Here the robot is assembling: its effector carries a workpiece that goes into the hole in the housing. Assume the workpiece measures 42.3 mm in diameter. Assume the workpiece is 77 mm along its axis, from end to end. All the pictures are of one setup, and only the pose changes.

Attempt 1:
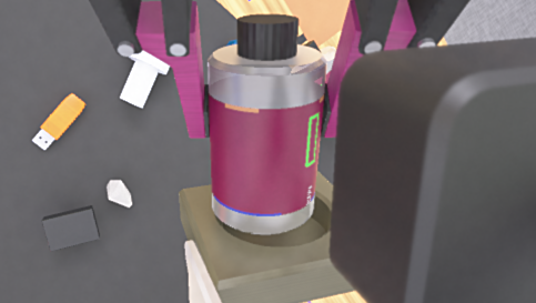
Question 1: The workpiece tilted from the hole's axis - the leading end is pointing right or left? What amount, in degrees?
0.0°
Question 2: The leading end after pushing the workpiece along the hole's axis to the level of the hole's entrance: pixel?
[261, 215]
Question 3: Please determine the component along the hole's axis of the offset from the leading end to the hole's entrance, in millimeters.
4.0 mm

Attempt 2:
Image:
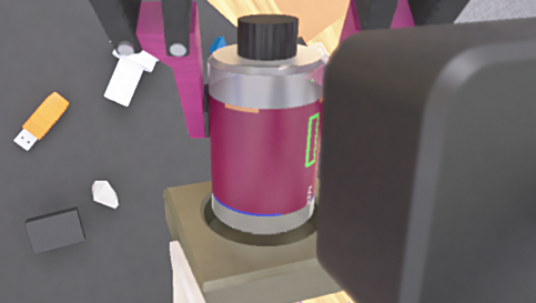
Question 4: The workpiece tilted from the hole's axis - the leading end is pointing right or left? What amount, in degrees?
0.0°
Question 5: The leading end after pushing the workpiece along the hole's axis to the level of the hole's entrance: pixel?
[262, 207]
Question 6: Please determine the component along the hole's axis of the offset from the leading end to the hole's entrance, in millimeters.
0.1 mm
